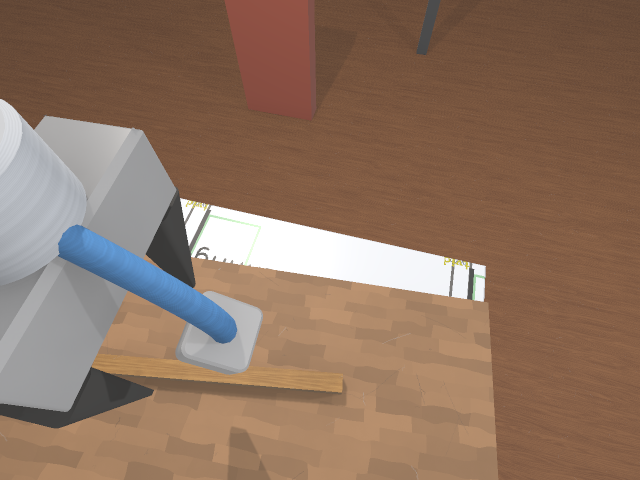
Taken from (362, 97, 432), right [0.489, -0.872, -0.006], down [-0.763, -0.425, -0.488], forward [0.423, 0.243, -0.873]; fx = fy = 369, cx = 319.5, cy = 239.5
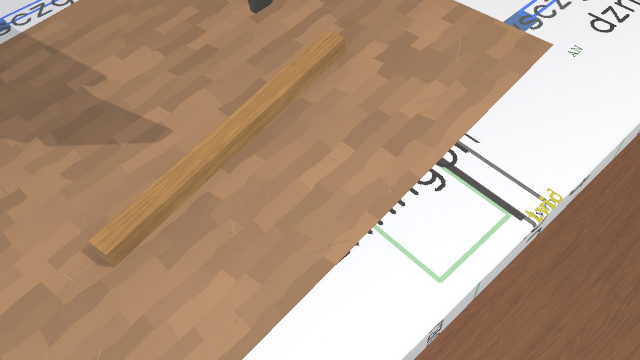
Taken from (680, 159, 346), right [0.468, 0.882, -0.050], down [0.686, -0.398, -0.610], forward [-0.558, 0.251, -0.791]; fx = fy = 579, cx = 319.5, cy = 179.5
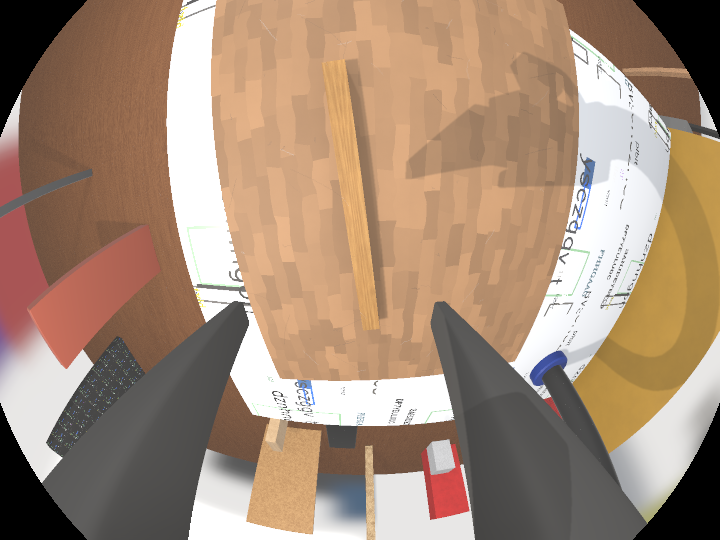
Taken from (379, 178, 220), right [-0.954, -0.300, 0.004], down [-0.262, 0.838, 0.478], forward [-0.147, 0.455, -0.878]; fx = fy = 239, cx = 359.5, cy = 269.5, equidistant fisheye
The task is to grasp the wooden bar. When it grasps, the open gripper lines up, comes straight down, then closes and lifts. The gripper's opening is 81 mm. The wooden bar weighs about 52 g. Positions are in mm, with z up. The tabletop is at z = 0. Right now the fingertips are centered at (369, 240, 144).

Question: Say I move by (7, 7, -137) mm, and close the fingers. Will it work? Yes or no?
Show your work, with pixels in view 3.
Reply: Open fingertips: (297, 225) and (382, 223)
Their height above the table: 7 mm
Way in: clear.
The fingers overlap it by 10 mm from their tips.
Width at the pads: 18 mm
Once gripped, the pads press on it head-on.
Weight: about 52 g
Center of mass: (355, 210), 14 mm horizontally from the middle of where it's gripped
The pads can hold that.
Answer: Yes

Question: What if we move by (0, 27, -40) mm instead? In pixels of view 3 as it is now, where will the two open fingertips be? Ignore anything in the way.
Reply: (268, 304) and (396, 304)

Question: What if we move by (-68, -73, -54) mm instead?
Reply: (426, 177) and (538, 192)

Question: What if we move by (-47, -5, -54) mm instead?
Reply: (352, 271) and (472, 270)

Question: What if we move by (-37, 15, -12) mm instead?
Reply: (321, 338) and (470, 332)

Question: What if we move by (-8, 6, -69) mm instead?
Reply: (295, 259) and (412, 258)

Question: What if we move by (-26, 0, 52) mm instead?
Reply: (272, 441) and (526, 419)

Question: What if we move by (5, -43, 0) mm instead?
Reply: (239, 217) and (469, 215)

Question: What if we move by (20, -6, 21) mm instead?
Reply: (181, 318) and (402, 327)
